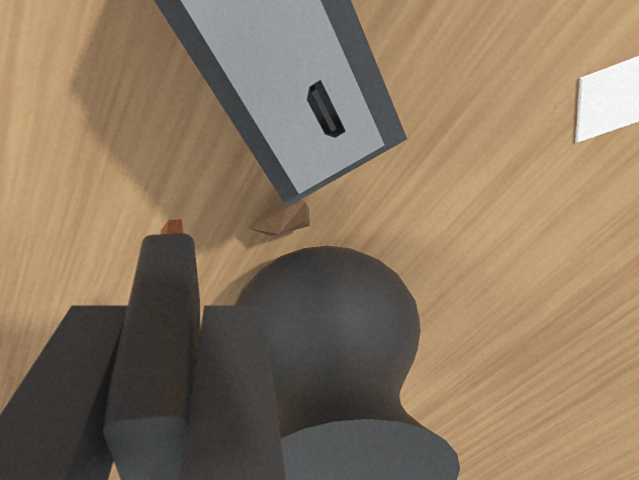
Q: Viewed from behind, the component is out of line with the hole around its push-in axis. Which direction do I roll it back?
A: Counterclockwise
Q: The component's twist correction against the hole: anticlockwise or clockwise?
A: The twist correction is anticlockwise.
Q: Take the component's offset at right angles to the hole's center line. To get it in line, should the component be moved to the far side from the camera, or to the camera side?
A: To the camera side, 19.0 mm.
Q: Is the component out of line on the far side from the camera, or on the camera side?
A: On the far side from the camera, 19.0 mm.
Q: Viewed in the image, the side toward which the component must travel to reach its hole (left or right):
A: Right
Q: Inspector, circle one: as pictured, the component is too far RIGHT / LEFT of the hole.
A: Left
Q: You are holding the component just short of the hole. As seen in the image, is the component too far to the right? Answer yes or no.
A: No
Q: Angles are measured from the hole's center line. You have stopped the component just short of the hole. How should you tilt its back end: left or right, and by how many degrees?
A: Left, 6°
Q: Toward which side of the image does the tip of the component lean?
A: Left
